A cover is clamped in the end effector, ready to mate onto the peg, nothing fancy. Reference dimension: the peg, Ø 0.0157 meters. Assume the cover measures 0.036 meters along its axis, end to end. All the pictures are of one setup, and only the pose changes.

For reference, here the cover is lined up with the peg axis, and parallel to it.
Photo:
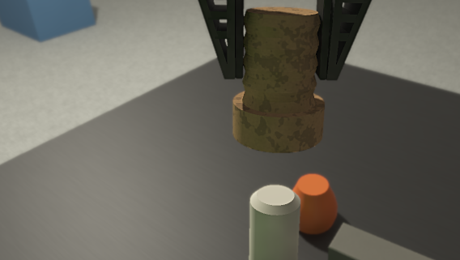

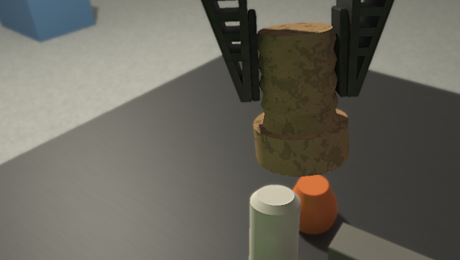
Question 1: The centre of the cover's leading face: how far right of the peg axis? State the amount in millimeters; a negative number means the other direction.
7
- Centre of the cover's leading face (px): x=302, y=153
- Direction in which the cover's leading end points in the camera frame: [0.08, 0.95, 0.30]

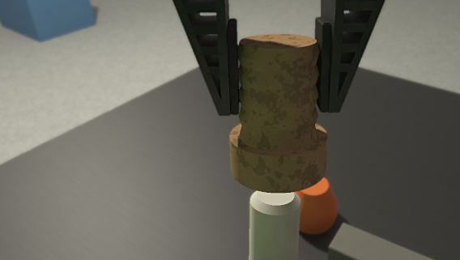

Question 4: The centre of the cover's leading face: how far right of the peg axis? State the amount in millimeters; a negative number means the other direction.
1
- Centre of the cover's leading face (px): x=278, y=168
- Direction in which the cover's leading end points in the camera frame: [0.01, 0.96, 0.29]

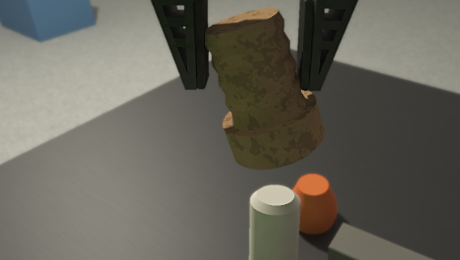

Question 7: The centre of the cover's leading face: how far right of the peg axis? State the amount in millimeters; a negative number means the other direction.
0
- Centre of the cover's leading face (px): x=278, y=142
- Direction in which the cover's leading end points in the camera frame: [0.27, 0.90, 0.35]

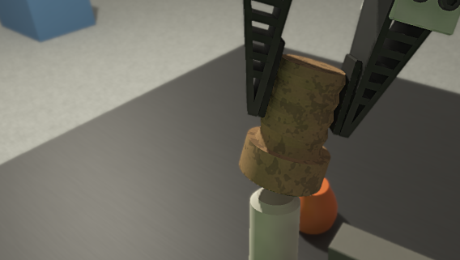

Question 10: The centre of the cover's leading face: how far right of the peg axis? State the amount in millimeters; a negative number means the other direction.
1
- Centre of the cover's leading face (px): x=279, y=174
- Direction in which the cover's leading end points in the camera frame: [-0.27, 0.94, 0.22]

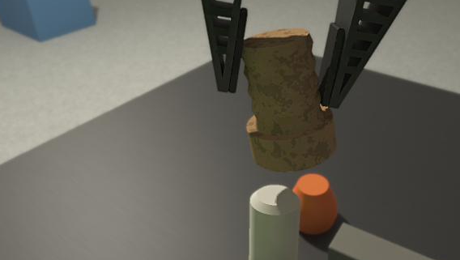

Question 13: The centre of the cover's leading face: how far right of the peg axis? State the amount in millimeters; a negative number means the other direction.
5
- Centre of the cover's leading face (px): x=294, y=148
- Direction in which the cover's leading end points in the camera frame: [0.17, 0.92, 0.34]

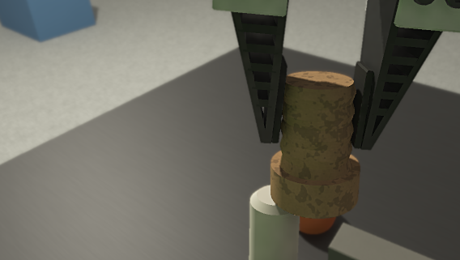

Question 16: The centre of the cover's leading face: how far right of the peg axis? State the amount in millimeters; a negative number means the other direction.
12
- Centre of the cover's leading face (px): x=313, y=193
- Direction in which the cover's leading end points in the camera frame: [-0.01, 0.96, 0.28]

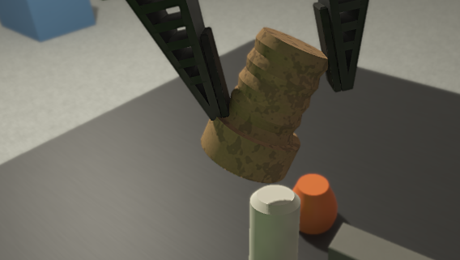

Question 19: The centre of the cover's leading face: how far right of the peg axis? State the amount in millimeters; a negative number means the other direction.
-10
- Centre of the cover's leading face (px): x=243, y=156
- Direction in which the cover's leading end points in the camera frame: [-0.41, 0.88, 0.23]
